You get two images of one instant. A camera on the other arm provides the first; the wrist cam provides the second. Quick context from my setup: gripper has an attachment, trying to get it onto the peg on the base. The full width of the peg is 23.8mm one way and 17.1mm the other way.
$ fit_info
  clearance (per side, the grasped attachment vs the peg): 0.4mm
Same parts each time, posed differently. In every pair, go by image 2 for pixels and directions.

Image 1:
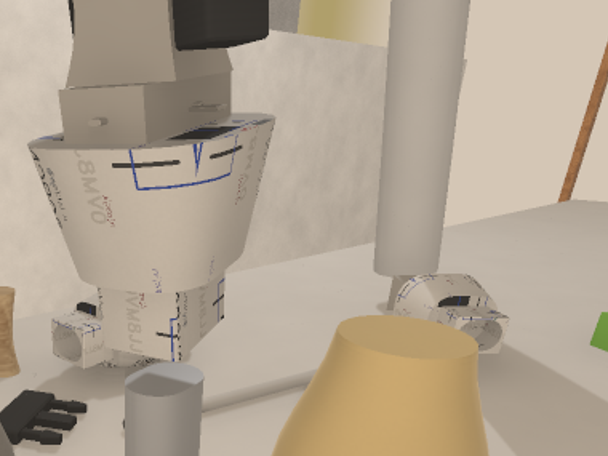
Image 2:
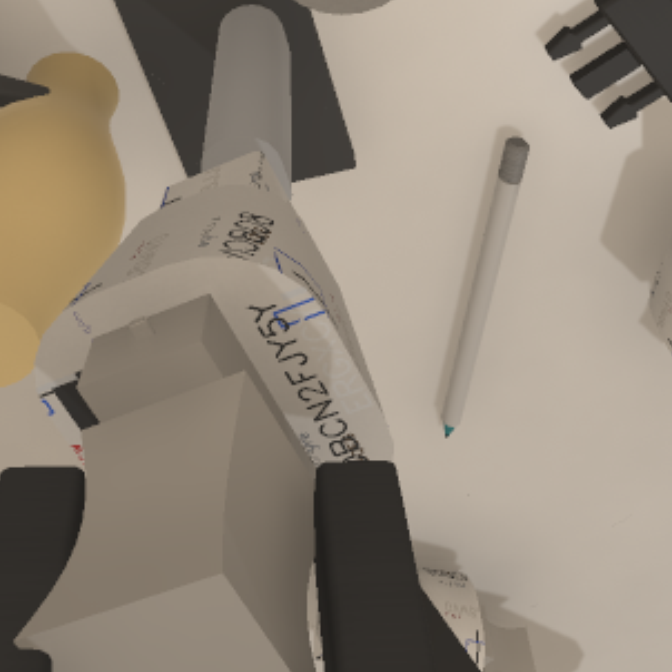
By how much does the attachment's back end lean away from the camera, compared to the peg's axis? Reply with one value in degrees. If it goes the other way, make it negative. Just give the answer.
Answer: -7
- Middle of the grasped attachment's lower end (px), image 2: [243, 225]

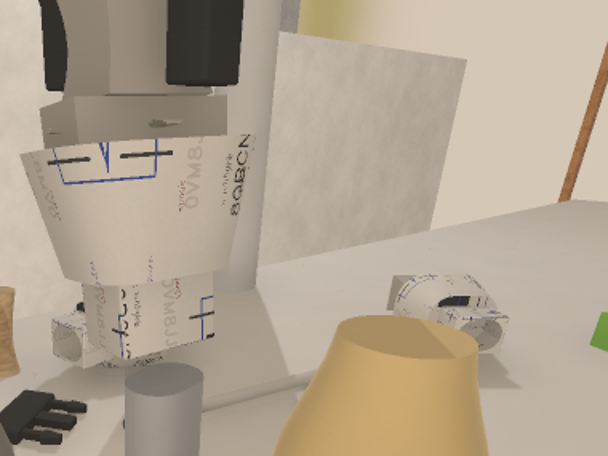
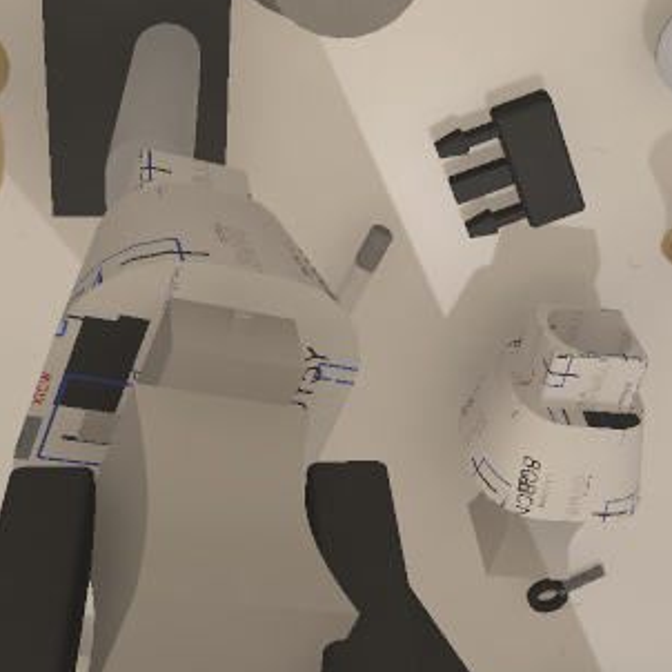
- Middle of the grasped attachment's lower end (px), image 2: [173, 219]
